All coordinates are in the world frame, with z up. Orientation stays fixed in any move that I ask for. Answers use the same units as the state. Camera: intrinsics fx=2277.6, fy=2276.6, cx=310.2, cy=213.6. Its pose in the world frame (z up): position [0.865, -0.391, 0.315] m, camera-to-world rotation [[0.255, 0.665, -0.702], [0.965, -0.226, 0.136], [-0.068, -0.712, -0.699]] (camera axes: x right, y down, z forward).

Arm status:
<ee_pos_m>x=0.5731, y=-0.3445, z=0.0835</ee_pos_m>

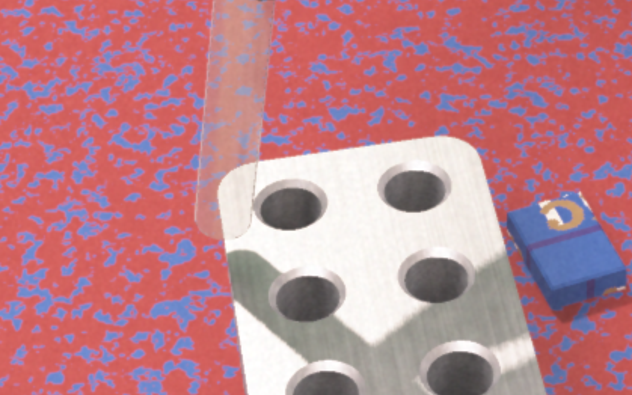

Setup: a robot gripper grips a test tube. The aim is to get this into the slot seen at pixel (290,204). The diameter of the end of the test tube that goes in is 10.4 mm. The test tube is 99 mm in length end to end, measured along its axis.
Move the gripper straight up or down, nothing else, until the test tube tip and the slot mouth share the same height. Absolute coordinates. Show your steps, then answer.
Now at x=0.5731, y=-0.3445, z=0.0835
Move by x=0.0000, y=0.0000, z=-0.0074
x: 0.5731 + 0.0000 = 0.5731
y: -0.3445 + 0.0000 = -0.3445
z: 0.0835 - 0.0074 = 0.0761
Answer: x=0.5731, y=-0.3445, z=0.0761

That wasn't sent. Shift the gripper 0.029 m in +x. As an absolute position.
x=0.6021, y=-0.3445, z=0.0835
